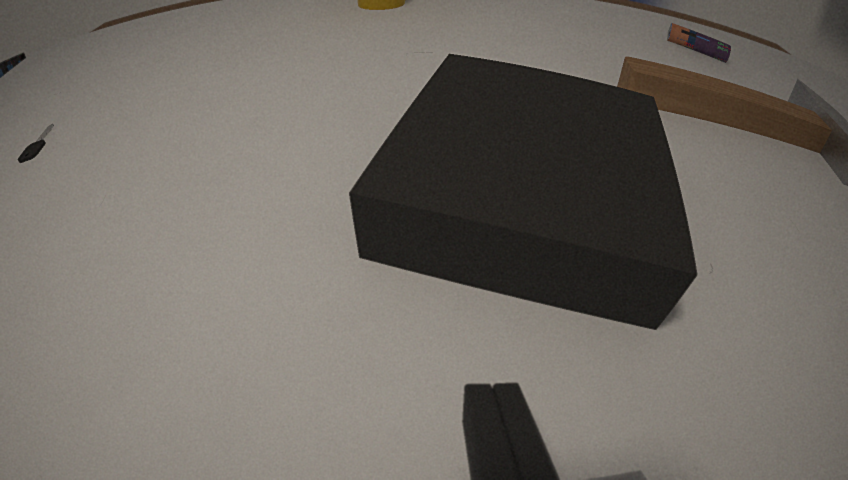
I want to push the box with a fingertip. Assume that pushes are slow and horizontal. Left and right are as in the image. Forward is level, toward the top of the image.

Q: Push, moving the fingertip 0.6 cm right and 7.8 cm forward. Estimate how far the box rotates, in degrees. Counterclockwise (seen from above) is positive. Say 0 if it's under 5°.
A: -9
